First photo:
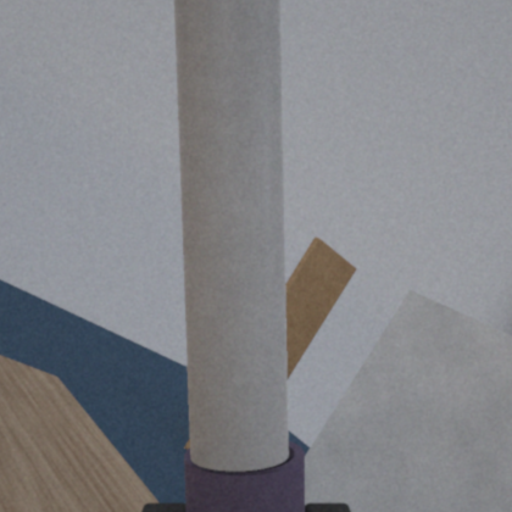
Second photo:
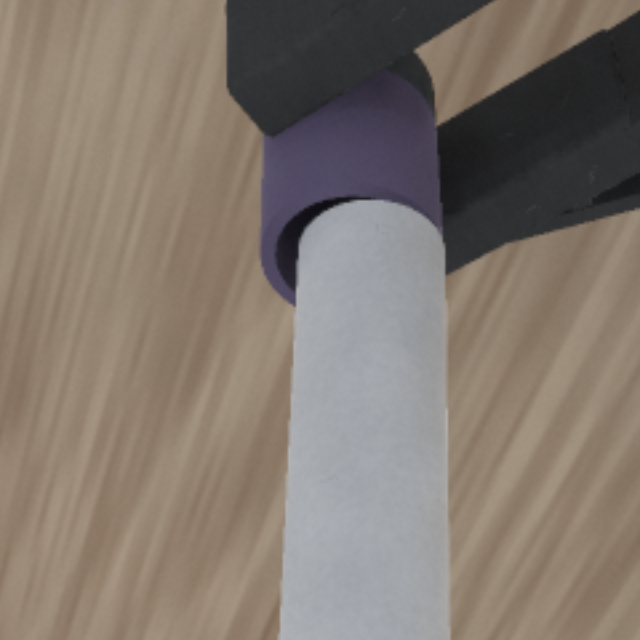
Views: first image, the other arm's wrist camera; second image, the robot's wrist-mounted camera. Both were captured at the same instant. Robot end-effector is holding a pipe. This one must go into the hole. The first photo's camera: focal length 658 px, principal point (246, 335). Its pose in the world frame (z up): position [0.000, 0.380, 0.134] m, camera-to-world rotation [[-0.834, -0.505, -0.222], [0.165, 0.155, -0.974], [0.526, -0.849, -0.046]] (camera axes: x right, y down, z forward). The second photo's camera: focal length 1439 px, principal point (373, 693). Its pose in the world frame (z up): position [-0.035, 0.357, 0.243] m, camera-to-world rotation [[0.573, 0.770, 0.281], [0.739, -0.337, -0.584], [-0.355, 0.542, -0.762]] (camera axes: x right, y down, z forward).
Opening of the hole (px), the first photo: (244, 453)
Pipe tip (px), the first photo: (239, 455)
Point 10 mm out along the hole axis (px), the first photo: (243, 388)
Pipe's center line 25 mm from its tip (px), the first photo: (234, 283)
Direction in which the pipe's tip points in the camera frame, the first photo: [0.03, 0.99, 0.12]
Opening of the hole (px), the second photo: (351, 256)
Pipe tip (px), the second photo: (371, 255)
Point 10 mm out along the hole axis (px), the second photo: (352, 333)
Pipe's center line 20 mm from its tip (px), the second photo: (368, 421)
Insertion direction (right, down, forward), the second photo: [-0.02, -0.88, 0.48]
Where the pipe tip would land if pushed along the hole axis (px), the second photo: (371, 252)
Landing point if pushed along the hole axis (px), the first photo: (239, 458)

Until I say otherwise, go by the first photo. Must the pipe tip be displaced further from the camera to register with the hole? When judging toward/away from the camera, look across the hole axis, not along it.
Yes

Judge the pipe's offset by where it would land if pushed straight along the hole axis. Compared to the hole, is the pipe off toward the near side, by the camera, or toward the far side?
Toward the near side, 1.9 mm.

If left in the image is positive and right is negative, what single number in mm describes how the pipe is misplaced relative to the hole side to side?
+0.7 mm

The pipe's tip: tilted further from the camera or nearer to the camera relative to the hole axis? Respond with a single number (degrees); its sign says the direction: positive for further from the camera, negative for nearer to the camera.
-2
